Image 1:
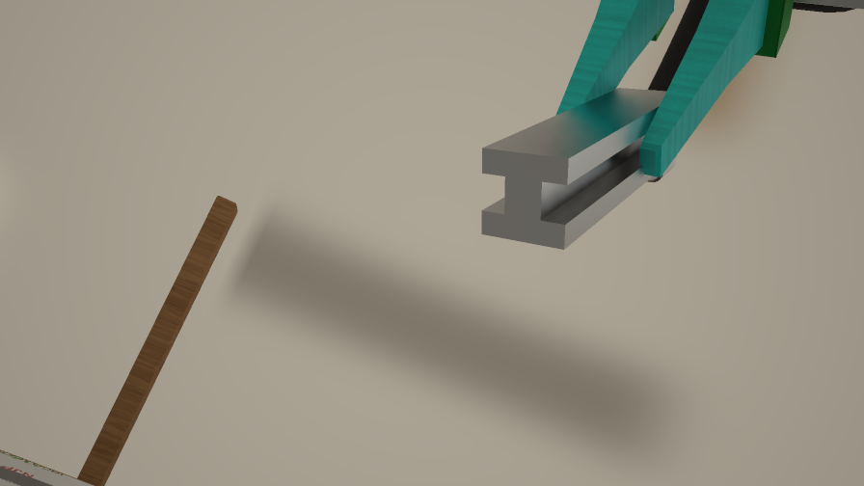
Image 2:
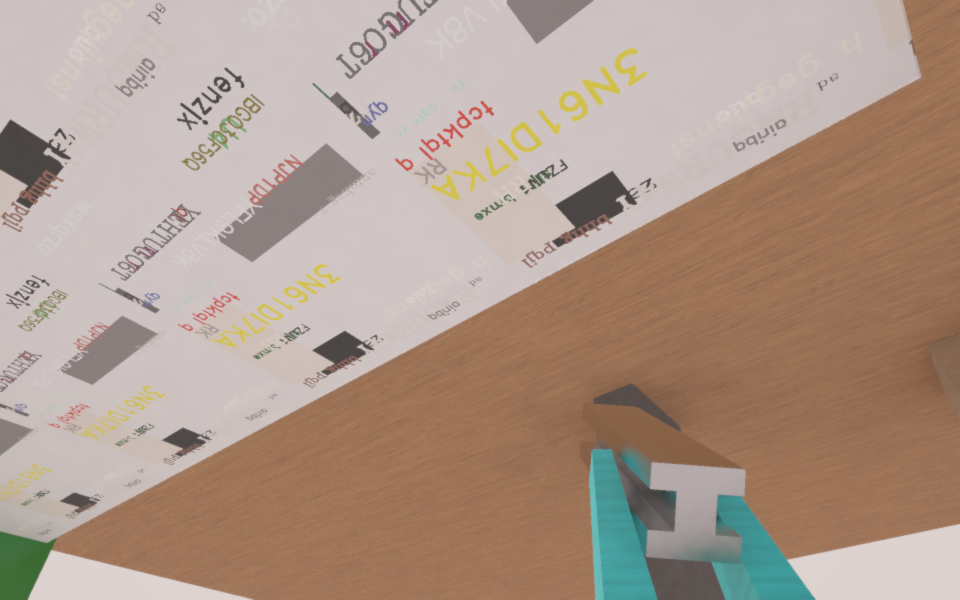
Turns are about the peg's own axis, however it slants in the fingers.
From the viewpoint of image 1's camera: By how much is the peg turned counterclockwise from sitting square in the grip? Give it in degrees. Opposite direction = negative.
6

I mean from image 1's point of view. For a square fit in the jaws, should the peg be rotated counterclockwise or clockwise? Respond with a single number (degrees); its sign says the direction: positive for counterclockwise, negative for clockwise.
-6

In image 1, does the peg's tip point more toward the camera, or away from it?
toward

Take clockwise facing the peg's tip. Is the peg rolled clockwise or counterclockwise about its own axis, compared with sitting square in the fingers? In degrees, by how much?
counterclockwise, 6°

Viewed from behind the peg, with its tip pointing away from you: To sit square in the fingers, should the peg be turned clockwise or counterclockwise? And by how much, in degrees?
counterclockwise, 6°
